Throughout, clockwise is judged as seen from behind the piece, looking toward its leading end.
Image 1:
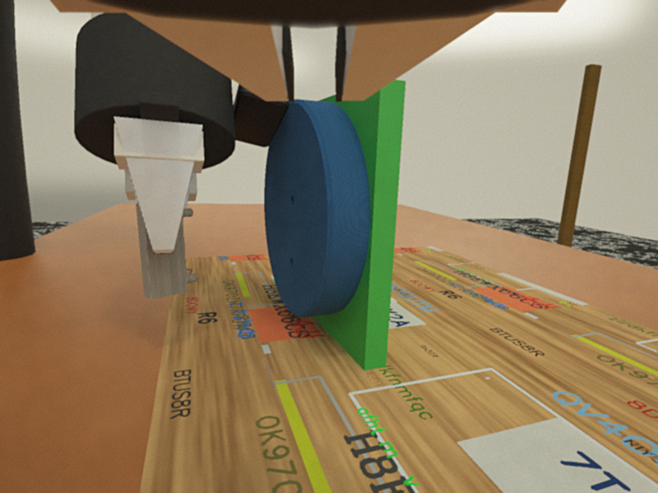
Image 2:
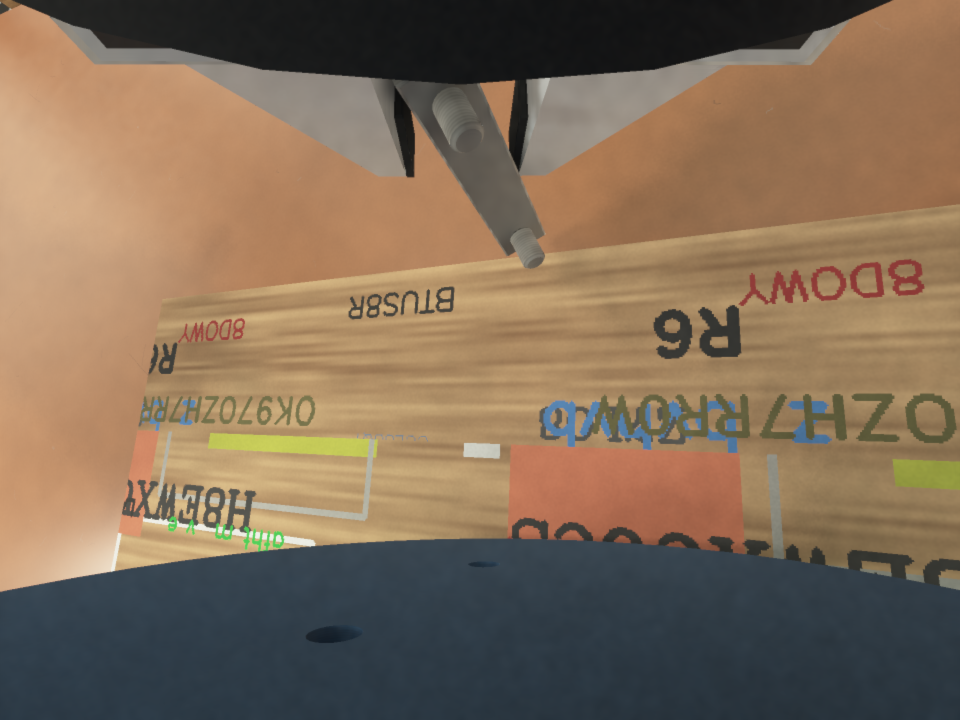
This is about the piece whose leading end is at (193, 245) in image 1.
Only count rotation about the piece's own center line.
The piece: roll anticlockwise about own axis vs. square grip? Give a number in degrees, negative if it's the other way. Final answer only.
-22
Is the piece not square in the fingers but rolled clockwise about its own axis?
Yes
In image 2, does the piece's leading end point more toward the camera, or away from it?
Toward
